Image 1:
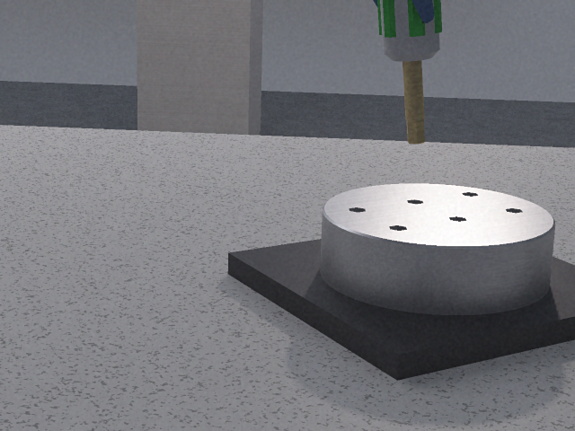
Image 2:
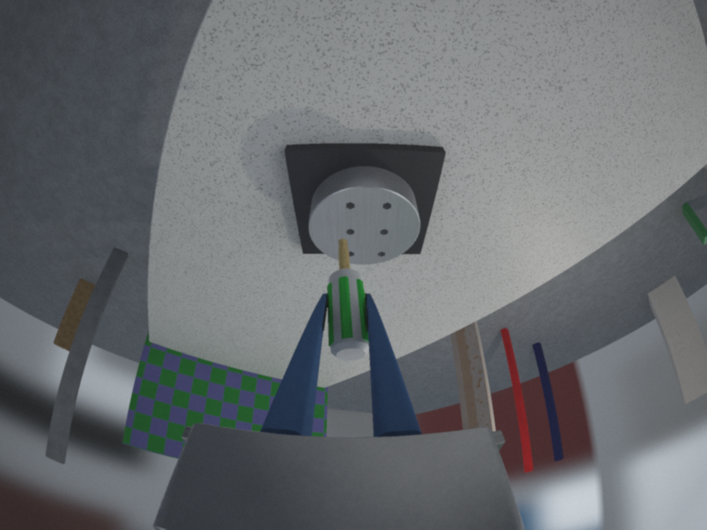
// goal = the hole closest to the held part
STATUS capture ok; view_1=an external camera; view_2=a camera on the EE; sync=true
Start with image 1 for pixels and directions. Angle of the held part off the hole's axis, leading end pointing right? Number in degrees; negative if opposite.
6

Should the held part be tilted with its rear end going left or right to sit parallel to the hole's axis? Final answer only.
Right

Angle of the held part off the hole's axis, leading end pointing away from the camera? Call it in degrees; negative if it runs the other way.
0

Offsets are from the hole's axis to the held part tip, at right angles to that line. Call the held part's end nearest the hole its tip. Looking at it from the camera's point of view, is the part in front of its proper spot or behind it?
front

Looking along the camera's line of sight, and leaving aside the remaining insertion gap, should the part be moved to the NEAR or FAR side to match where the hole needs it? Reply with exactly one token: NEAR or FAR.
FAR
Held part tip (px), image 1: (416, 142)
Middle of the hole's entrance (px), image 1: (398, 228)
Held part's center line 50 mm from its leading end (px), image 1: (409, 19)
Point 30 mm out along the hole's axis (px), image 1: (402, 158)
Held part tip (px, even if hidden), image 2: (342, 241)
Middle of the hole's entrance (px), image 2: (350, 205)
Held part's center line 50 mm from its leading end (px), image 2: (346, 295)
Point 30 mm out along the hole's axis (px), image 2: (349, 231)
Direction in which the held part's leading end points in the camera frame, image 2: [-0.07, -0.74, 0.67]
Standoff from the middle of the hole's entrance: 37.3 mm
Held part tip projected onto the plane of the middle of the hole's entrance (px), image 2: (343, 208)
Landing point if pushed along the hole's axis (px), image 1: (411, 230)
